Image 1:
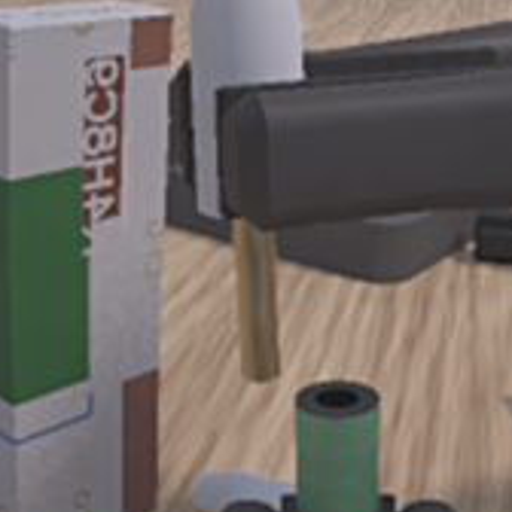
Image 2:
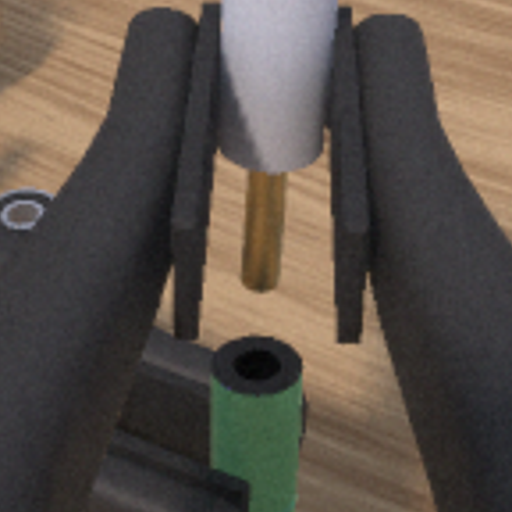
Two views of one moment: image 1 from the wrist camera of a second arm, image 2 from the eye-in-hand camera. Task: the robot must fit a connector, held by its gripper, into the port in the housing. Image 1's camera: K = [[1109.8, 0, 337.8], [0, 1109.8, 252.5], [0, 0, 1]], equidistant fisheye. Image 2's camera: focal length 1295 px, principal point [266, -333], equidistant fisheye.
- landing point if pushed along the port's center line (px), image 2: [259, 312]
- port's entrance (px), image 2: [256, 365]
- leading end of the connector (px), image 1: [261, 377]
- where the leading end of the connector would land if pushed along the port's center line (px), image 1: [262, 412]
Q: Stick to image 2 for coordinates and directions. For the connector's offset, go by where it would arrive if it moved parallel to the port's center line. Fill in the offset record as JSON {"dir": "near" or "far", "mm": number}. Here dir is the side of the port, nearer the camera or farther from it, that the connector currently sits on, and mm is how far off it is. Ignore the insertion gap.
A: {"dir": "far", "mm": 8.3}
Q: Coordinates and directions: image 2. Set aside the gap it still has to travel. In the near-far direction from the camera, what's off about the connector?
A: It's too far from the camera.
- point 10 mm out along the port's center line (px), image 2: [258, 291]
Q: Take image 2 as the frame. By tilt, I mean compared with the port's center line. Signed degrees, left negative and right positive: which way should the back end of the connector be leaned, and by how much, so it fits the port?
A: -2°
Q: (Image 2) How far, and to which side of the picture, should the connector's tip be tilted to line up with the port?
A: 2° to the right
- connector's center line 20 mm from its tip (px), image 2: [271, 125]
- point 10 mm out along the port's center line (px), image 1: [336, 310]
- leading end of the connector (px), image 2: [259, 284]
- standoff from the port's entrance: 3.9 mm
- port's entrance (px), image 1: [337, 398]
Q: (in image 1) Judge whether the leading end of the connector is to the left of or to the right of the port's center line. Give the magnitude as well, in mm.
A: left, 7.8 mm
